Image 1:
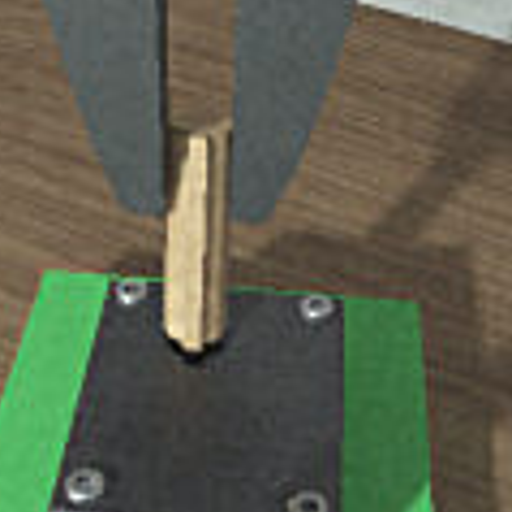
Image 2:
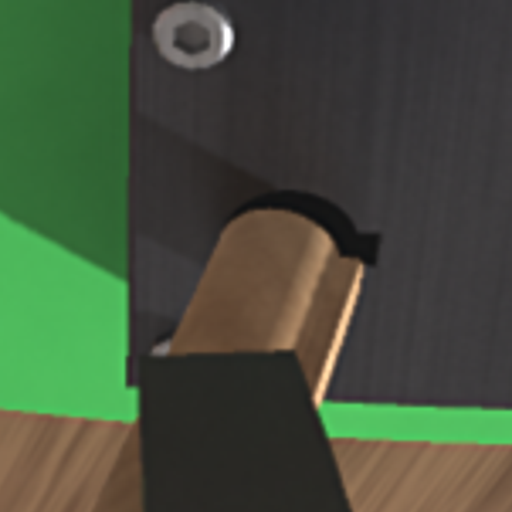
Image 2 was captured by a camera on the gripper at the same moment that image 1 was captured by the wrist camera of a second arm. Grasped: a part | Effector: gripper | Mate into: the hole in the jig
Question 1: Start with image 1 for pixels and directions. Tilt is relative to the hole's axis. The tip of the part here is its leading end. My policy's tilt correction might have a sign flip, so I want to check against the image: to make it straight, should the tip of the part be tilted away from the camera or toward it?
The tip should be tilted away from the camera.

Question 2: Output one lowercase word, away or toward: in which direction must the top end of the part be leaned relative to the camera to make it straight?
toward

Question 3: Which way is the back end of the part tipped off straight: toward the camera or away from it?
The back end is tipped away from the camera.

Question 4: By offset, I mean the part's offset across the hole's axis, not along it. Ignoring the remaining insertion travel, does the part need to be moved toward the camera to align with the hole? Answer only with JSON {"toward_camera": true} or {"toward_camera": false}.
{"toward_camera": true}

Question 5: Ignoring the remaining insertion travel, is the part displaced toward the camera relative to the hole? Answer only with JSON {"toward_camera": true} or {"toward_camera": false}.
{"toward_camera": false}
